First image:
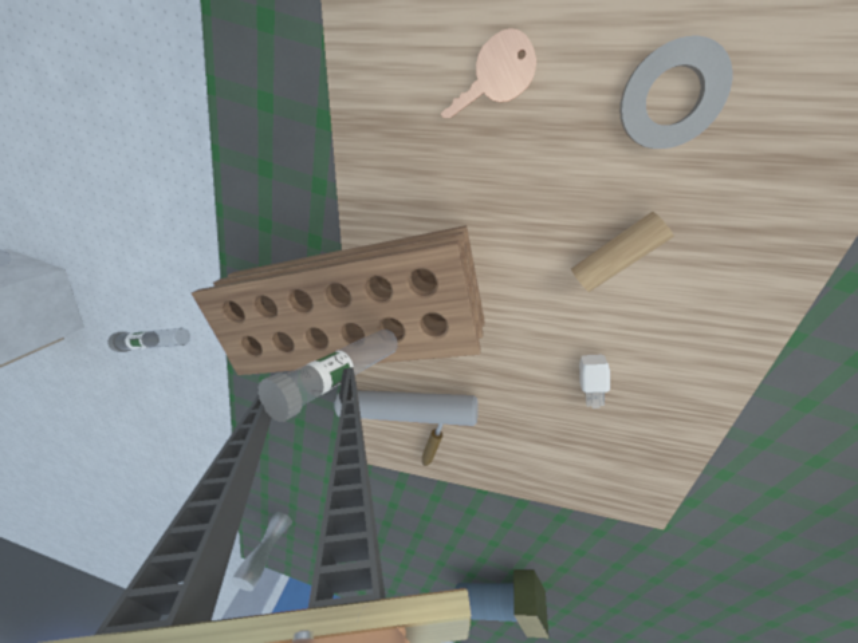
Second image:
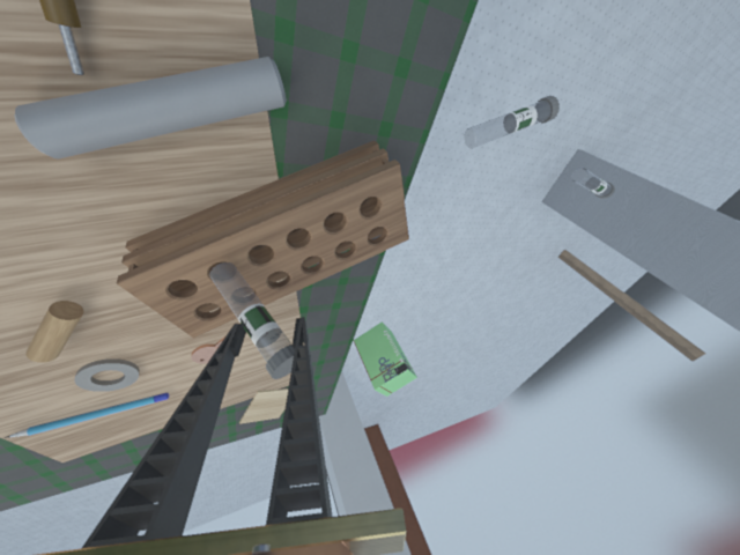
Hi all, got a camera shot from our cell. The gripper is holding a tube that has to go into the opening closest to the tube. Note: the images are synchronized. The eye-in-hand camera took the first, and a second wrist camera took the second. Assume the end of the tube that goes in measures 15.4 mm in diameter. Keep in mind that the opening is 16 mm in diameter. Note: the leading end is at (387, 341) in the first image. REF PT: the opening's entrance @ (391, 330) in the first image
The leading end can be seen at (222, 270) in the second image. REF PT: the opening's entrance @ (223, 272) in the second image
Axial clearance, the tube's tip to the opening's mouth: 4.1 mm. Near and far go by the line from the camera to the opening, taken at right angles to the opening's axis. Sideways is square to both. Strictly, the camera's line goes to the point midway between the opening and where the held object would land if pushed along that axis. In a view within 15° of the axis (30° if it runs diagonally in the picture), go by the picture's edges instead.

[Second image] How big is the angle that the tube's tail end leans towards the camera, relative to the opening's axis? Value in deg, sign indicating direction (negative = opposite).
-5
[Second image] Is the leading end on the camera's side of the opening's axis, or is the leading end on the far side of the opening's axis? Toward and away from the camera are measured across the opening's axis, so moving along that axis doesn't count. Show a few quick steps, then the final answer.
The second image: leading end at (222, 270), opening at (223, 272)
The first image: leading end at (387, 341), opening at (391, 330)
Let g be the gap along the axis, d the offset away from the second image's camera, and s the offset to the right in the second image
s ≈ -0.3 mm
In the second image it looks -1.2 mm out along the axis: 0.66 g + 0.76 d = -1.2
In the first image it looks 6.3 mm out along the axis: 0.58 g - 0.78 d + 0.24 s = 6.3
Solving: g = 4.1 mm, d = -5.1 mm
Final answer: Camera's side
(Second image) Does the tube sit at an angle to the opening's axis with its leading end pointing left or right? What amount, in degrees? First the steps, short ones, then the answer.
Leading end at (222, 270)
50 mm back along its center line: (262, 328)
If it were straight, that would be at (228, 333)
The difference has a component of 34.9 px right
At about 2.04 px/mm, that's 34.9 / 2.04 = 17.1 mm
Its tail end leans asin(17.1 / 50) = 20° that way, so its leading end points left
Final answer: Left, 20°
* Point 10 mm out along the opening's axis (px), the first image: (385, 339)
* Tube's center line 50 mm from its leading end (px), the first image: (324, 374)
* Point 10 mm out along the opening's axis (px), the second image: (224, 283)
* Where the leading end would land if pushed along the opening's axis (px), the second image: (221, 266)
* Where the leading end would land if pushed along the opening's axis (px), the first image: (390, 337)
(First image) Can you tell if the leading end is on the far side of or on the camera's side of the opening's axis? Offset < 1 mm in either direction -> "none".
Far side
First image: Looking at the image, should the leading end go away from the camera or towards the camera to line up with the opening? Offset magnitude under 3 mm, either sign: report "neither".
Towards
